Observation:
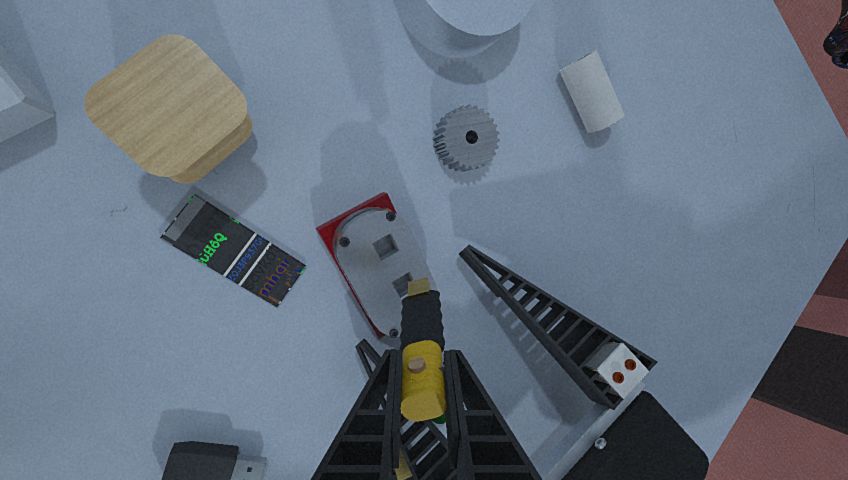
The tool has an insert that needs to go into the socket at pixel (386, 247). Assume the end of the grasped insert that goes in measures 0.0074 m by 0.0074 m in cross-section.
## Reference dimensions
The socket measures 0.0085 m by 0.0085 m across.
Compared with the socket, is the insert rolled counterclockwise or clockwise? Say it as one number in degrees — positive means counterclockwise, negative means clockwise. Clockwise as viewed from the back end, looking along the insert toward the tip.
-6
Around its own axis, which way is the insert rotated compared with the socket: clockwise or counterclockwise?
Clockwise
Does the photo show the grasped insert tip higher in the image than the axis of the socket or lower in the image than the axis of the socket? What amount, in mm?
Lower, 10.4 mm
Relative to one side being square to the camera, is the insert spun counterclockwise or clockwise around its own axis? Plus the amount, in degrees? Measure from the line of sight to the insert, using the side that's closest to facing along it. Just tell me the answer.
Counterclockwise, 15°
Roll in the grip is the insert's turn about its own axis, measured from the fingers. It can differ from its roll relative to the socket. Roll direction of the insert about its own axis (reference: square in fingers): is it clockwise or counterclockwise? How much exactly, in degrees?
Counterclockwise, 17°
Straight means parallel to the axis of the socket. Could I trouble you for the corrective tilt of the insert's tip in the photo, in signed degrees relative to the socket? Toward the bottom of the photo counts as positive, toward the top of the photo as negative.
+11°
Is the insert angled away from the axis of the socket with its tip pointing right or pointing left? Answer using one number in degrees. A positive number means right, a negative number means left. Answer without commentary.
+22
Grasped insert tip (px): (420, 287)
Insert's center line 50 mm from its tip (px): (422, 384)
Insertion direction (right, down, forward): [-0.40, -0.21, 0.89]
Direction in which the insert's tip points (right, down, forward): [-0.02, -0.41, 0.91]
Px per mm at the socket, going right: 2.3
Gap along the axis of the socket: 23.5 mm
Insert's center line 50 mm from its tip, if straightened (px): (495, 345)
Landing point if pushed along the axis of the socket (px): (398, 270)
